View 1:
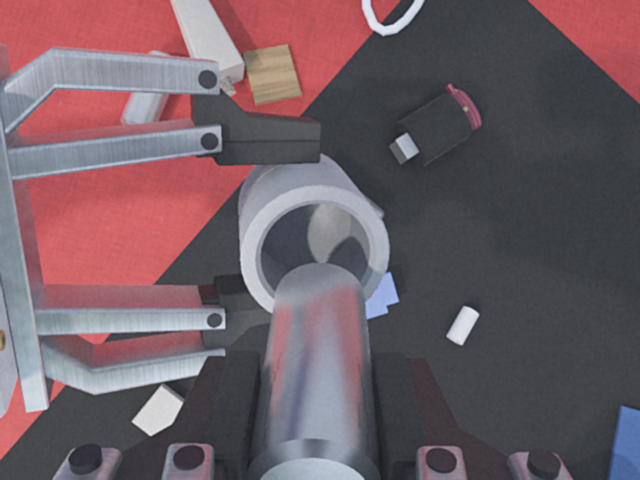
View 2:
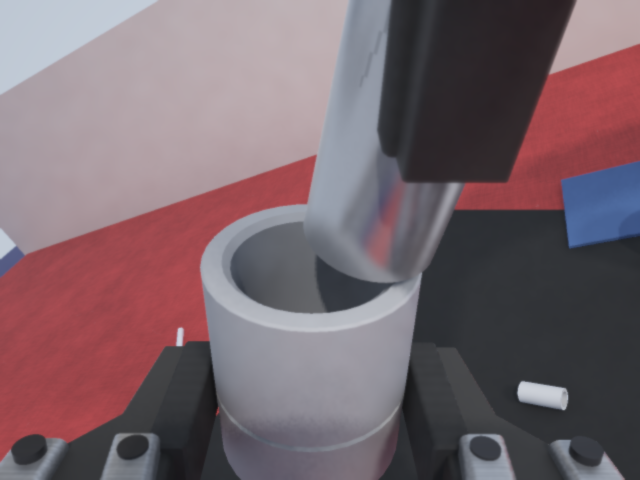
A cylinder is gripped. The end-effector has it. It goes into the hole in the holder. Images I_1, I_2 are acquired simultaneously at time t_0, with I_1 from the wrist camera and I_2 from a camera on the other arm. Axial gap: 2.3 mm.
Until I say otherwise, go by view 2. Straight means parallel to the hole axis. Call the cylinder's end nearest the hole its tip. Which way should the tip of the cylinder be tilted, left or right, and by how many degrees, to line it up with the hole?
Right, 10 degrees

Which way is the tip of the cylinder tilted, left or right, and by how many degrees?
Left, 10 degrees

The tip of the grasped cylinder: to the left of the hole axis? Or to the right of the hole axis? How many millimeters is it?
right, 9.3 mm

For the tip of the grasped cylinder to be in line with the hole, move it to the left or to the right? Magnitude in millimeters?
left, 9.3 mm

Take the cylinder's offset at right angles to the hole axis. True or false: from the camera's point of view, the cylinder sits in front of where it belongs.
False

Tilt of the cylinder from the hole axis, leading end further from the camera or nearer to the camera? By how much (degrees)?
further, 9 degrees

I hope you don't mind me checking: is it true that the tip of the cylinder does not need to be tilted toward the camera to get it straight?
No
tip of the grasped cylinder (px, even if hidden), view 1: [320, 296]
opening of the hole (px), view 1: [316, 258]
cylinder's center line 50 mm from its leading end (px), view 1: [313, 469]
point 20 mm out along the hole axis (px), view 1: [330, 295]
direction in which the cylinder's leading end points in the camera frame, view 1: [0.02, -0.50, 0.87]
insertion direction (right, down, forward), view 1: [-0.16, -0.36, 0.92]
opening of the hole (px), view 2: [311, 255]
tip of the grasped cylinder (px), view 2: [366, 242]
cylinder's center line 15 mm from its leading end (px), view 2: [389, 170]
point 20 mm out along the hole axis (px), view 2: [312, 145]
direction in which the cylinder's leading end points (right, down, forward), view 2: [-0.17, 0.73, 0.66]
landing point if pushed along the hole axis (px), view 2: [365, 253]
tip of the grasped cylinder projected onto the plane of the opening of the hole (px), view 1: [318, 292]
